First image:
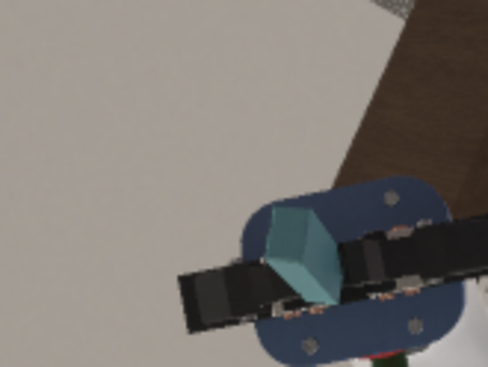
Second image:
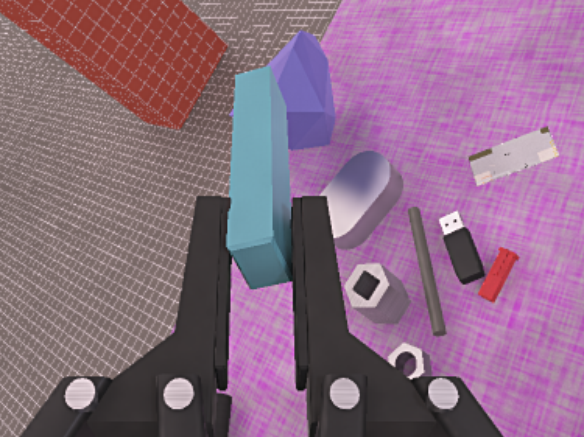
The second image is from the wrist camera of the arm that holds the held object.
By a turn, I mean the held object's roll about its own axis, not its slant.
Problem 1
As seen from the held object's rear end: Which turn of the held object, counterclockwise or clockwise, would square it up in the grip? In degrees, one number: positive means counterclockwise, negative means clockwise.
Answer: -19
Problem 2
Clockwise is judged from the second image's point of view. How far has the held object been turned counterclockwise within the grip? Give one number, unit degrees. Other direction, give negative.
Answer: +19
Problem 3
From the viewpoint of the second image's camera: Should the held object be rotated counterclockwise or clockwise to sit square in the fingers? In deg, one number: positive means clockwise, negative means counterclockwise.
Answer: +19
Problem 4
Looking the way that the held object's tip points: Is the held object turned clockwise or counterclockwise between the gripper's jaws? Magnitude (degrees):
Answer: 19° counterclockwise
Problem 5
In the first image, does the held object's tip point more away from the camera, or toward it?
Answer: toward
